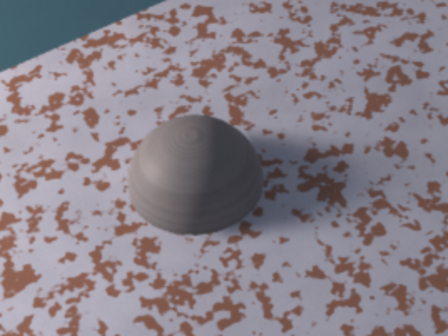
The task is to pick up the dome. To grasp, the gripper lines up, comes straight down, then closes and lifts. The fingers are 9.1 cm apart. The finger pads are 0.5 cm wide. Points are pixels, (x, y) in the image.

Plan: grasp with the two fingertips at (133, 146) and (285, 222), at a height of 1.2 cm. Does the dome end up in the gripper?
Yes.
